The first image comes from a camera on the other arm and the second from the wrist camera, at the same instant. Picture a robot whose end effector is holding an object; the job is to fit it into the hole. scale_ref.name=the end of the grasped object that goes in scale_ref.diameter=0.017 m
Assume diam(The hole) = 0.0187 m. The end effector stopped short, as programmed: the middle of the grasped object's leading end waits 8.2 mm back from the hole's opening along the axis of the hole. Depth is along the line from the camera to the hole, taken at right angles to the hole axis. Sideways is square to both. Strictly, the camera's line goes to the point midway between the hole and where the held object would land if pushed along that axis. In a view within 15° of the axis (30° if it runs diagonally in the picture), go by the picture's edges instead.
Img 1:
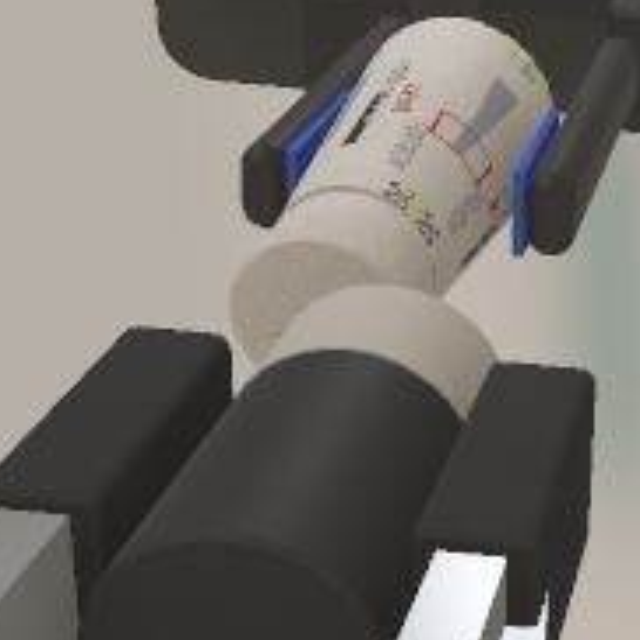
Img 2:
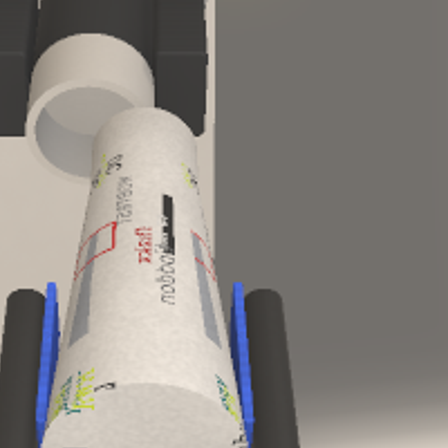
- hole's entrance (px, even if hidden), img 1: (390, 393)
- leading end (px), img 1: (315, 319)
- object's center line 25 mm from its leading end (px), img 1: (381, 227)
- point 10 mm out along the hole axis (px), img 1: (415, 348)
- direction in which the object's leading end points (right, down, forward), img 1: [-0.04, 0.40, -0.92]
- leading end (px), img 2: (144, 148)
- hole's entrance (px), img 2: (90, 133)
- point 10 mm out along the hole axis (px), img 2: (88, 170)
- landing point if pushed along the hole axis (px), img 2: (144, 119)
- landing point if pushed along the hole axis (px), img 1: (289, 355)
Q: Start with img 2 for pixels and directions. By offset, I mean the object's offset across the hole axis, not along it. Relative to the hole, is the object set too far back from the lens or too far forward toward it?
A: Too far forward toward the lens, 3.3 mm.
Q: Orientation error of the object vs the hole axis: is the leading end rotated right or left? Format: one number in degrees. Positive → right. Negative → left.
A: 0
